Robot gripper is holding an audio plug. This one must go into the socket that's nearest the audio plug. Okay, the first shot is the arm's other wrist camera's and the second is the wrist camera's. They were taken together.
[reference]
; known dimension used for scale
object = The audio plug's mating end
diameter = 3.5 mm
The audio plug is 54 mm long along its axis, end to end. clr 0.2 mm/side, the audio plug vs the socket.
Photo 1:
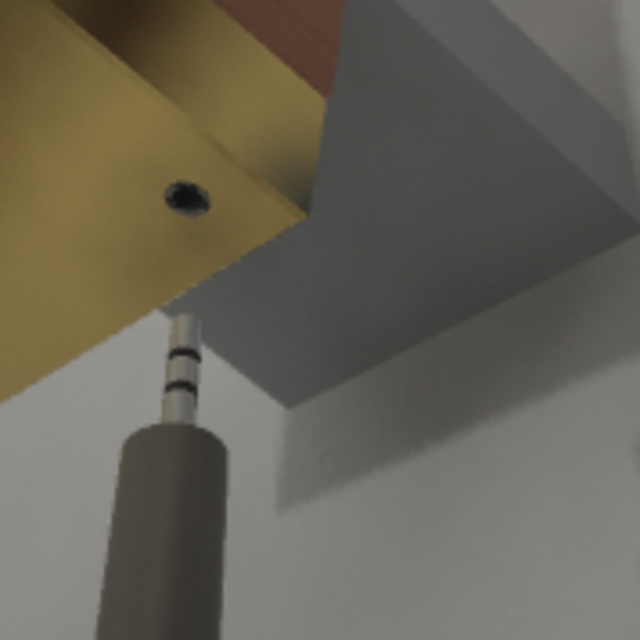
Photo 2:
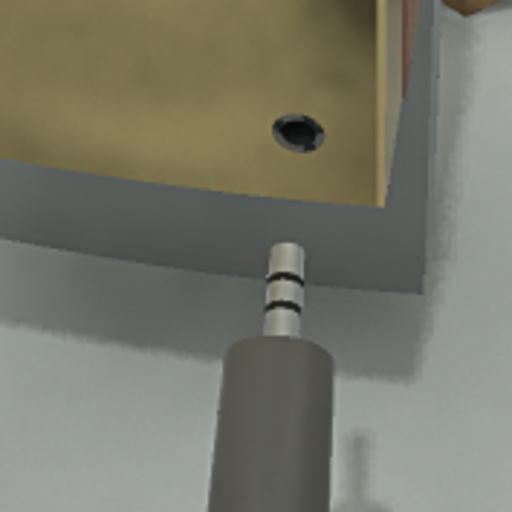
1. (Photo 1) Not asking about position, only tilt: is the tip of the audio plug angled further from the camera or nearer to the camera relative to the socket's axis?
further
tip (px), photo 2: (287, 248)
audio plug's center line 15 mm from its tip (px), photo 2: (278, 371)

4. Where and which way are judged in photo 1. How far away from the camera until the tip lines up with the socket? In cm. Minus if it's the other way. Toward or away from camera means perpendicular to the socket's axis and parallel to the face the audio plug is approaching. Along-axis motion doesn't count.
-0.08

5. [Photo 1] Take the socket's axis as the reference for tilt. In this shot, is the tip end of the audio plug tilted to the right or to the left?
It's tilted to the left.

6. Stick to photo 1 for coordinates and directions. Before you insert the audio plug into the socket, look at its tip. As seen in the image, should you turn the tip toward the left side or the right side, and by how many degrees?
The right side, 8.2 degrees
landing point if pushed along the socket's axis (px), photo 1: (214, 211)
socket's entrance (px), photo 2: (298, 133)
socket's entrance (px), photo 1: (187, 199)
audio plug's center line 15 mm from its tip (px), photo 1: (173, 467)
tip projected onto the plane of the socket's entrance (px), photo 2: (310, 156)
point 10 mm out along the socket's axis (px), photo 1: (167, 271)
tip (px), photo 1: (187, 320)

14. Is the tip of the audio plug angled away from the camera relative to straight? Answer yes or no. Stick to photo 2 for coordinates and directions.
no

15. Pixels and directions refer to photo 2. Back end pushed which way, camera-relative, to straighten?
Toward the camera.

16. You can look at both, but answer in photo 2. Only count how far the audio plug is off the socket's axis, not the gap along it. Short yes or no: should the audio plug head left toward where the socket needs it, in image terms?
Yes

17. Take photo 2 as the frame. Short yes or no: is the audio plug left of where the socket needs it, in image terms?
No
